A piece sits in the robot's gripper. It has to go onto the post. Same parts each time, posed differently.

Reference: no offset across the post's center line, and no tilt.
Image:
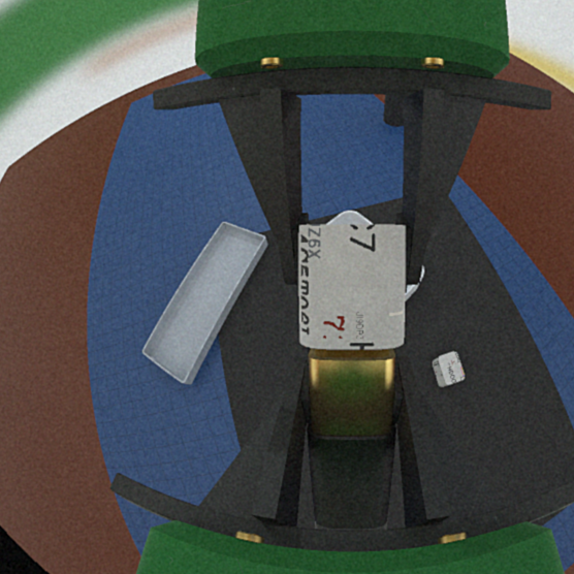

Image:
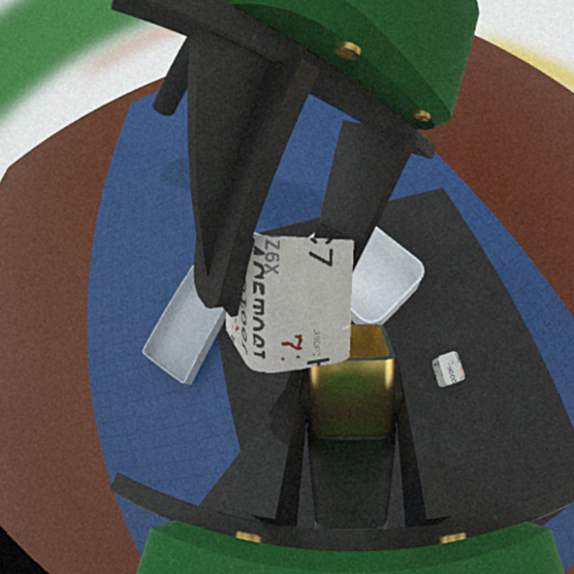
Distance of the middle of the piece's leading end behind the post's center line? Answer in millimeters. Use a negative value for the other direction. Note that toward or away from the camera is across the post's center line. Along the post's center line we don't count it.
-5.0
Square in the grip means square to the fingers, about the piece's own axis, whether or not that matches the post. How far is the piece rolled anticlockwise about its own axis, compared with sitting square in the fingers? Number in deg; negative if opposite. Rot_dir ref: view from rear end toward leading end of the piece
-21
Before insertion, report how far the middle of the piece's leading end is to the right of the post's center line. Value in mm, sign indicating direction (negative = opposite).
-21.4
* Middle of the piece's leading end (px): (280, 342)
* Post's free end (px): (351, 339)

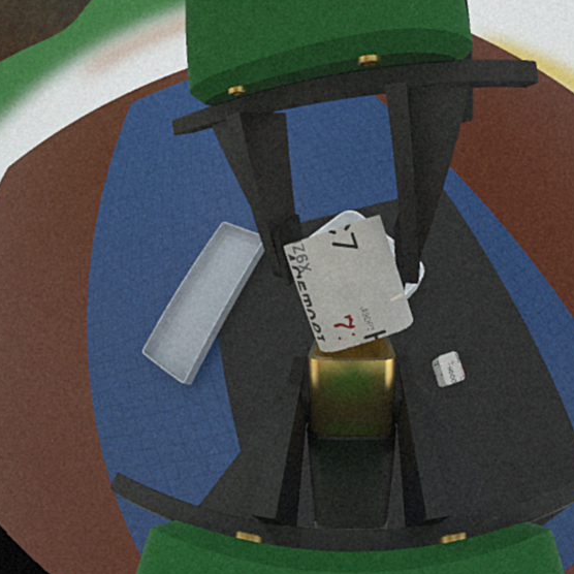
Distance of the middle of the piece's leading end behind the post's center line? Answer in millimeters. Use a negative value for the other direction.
4.9
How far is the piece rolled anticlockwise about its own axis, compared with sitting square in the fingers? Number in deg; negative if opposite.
18
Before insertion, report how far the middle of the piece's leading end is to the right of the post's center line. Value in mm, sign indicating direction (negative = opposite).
3.8
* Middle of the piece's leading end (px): (364, 320)
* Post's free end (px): (351, 339)

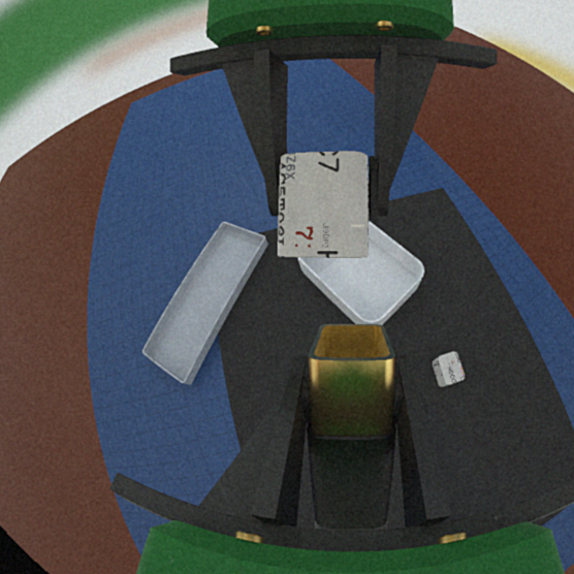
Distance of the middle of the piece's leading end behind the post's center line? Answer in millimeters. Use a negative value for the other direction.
12.7
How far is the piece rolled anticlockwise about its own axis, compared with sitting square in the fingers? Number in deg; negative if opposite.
-4
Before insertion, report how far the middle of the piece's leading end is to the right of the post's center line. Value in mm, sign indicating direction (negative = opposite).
-7.4
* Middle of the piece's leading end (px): (329, 255)
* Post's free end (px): (351, 339)

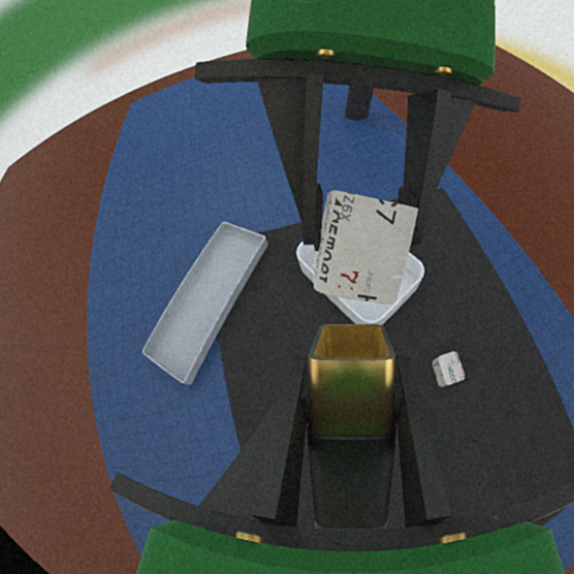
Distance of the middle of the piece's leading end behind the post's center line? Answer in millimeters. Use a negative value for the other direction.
17.5
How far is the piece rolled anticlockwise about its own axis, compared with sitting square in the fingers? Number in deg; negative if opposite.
-2
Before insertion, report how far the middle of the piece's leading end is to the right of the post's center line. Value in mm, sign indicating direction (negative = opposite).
-0.7
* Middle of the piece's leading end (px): (349, 282)
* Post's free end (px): (351, 339)

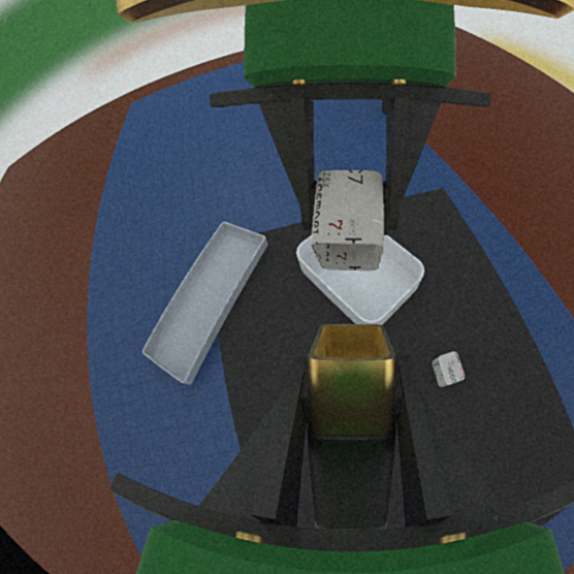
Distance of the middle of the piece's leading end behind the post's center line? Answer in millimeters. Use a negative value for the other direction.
32.6
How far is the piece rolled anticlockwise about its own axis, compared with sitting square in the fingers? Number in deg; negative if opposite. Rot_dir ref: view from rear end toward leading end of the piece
-1
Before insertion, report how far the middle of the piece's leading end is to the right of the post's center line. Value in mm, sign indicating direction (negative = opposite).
-1.3
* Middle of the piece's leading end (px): (348, 258)
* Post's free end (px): (351, 339)

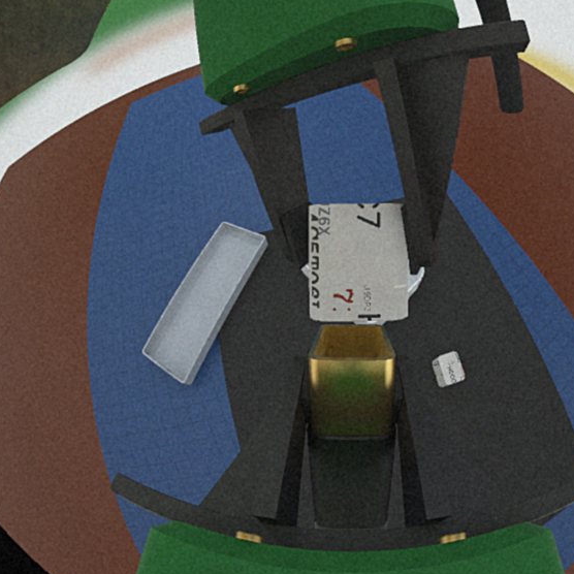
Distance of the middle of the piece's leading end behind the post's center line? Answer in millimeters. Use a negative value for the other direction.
5.5
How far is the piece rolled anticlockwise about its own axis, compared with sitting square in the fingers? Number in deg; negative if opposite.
30
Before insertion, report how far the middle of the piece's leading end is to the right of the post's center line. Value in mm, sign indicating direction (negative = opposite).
1.6
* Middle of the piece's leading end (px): (357, 306)
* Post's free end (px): (351, 339)

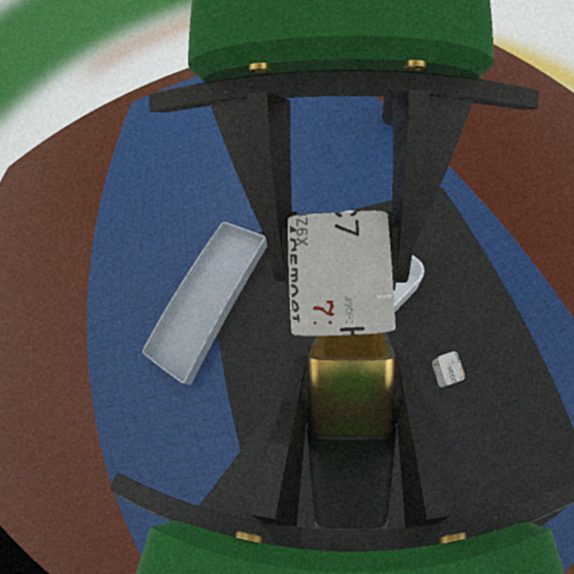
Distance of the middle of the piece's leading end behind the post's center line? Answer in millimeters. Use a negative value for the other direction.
0.1
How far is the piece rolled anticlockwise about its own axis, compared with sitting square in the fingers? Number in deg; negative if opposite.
0
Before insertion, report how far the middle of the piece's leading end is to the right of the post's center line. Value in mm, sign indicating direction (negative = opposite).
-2.2
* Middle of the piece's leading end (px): (344, 324)
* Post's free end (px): (351, 339)
